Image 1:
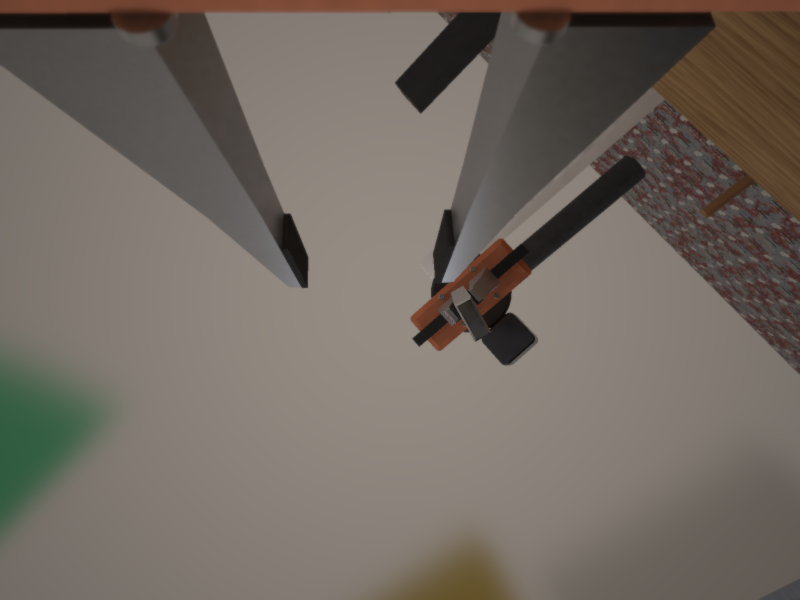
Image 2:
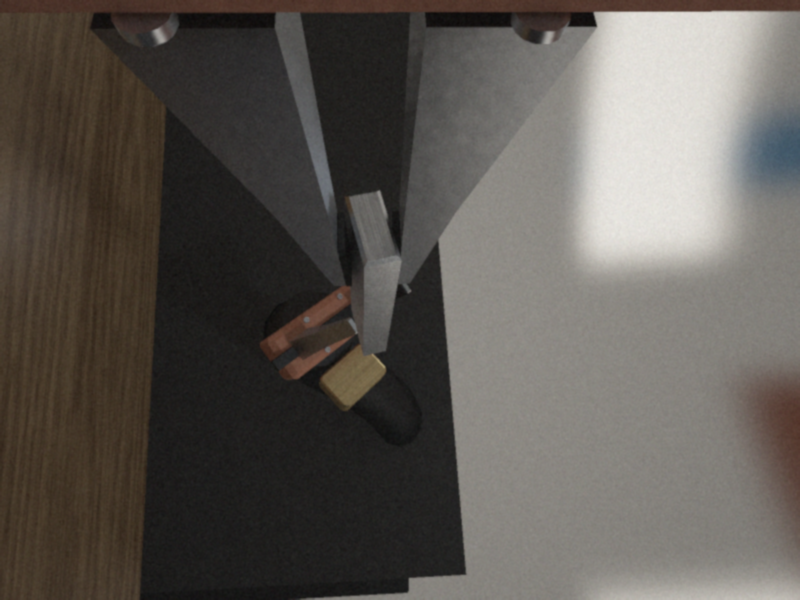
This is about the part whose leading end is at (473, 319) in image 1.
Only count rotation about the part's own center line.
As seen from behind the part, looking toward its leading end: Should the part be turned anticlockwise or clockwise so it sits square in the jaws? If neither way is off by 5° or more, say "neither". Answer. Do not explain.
Clockwise

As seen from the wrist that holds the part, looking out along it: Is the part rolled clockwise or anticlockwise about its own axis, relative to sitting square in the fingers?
Anticlockwise
